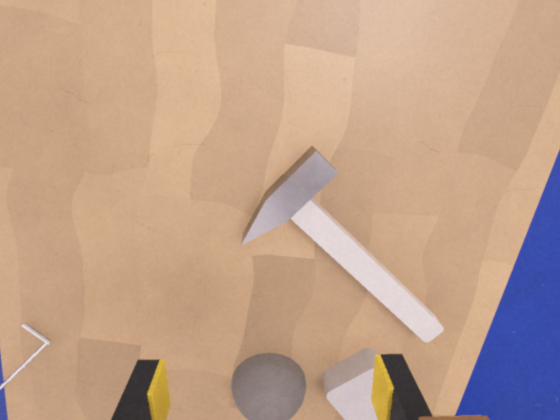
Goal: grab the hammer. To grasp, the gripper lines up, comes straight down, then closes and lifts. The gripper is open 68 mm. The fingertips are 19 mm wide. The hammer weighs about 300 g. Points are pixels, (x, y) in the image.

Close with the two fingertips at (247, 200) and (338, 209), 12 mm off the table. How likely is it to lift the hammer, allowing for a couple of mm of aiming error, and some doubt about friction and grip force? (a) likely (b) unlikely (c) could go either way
a
